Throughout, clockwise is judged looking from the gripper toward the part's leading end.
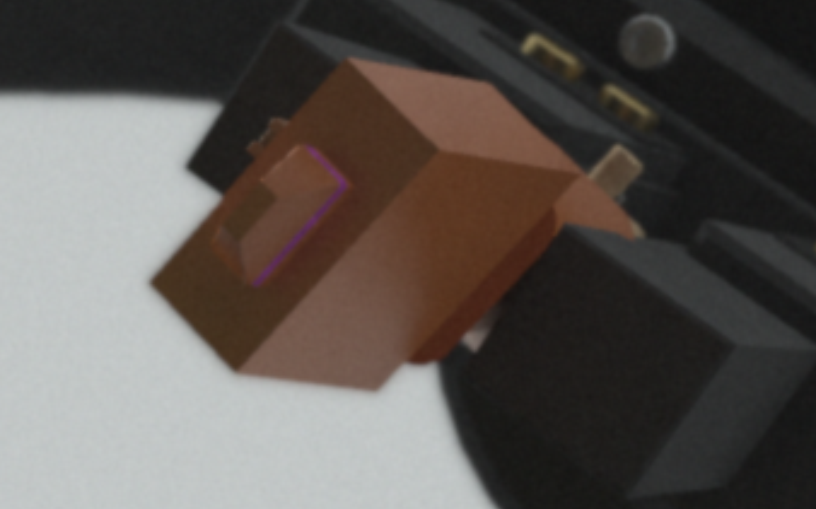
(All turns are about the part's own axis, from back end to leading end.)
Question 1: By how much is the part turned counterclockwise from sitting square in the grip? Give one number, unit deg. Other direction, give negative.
+8.9
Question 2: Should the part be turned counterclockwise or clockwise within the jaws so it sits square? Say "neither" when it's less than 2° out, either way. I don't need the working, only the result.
Clockwise
